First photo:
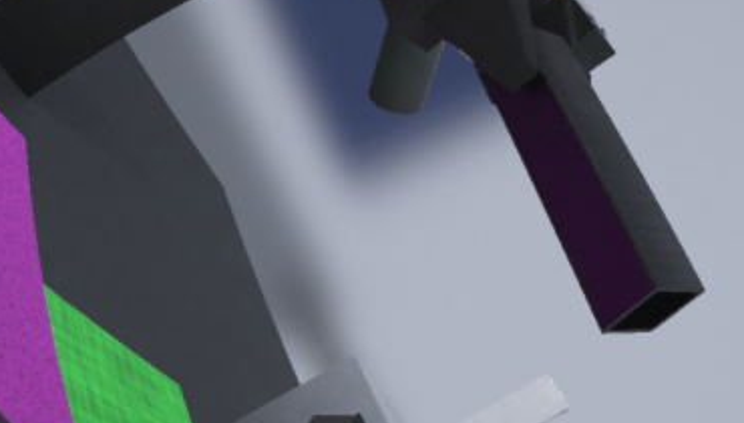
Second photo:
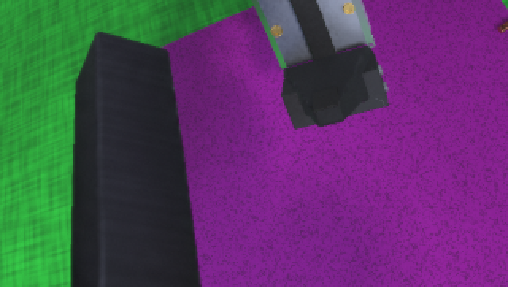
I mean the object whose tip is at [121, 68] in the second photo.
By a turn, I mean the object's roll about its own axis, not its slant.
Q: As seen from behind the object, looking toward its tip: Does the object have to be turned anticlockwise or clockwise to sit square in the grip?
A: anticlockwise

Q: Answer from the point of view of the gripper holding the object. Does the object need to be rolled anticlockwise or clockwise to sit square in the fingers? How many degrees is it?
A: anticlockwise, 19°

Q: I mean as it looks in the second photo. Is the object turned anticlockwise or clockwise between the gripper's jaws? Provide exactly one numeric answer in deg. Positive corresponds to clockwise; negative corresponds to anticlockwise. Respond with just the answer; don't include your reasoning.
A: 19

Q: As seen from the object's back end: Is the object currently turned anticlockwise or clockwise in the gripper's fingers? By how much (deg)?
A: clockwise, 19°
